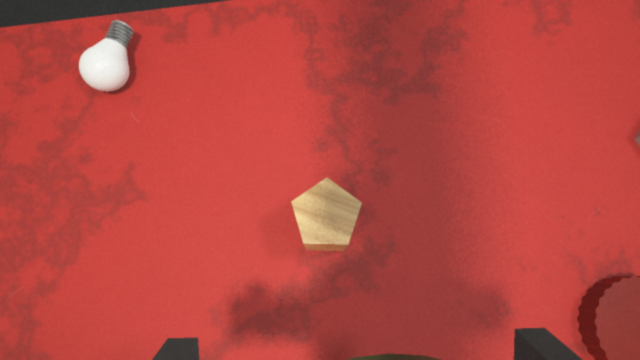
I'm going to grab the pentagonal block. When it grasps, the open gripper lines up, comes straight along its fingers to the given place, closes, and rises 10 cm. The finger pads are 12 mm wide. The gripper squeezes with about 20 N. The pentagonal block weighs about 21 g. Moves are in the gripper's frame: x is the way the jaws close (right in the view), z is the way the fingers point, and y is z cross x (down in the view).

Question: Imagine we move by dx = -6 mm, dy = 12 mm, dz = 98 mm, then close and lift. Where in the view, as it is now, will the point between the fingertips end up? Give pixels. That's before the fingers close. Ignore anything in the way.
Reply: (328, 275)

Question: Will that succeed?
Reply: No.
